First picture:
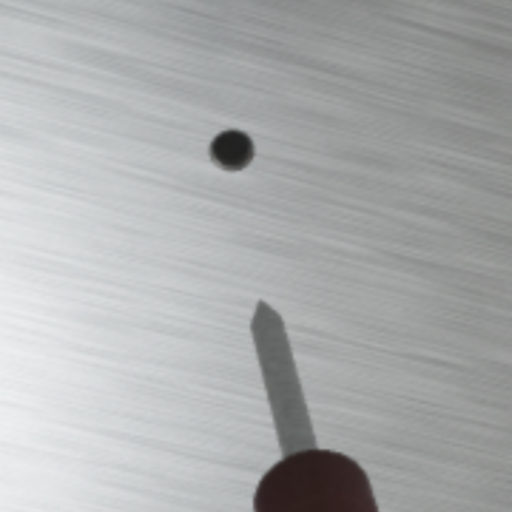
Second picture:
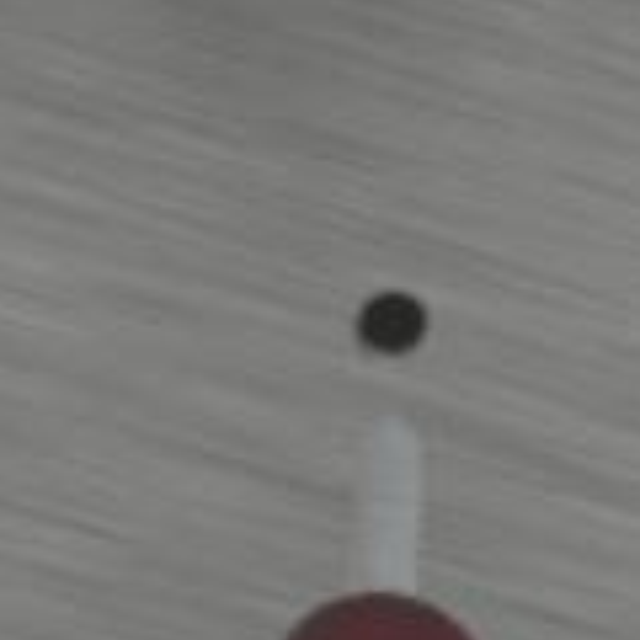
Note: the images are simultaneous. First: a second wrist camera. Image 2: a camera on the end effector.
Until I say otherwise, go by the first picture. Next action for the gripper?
Swing the gripped probe's rear end 4° left, pivoting on its tip. Shift the gripped probe 1 mm left and 4 mm closer to the camera. Then guide it straight in.
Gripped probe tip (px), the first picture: (260, 301)
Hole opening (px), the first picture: (231, 150)
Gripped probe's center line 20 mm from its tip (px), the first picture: (287, 402)
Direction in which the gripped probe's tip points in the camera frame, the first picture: [-0.10, -0.61, 0.79]
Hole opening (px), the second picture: (393, 327)
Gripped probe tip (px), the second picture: (390, 418)
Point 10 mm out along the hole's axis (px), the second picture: (402, 380)
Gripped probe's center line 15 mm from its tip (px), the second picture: (386, 519)
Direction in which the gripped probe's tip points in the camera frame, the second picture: [0.11, -0.44, 0.89]
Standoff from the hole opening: 27 mm
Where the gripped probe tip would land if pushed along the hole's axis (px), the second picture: (366, 269)
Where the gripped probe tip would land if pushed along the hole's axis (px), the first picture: (248, 182)
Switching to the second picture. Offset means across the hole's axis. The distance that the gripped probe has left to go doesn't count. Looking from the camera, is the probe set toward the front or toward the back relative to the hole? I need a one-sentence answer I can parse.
It is set toward the front.
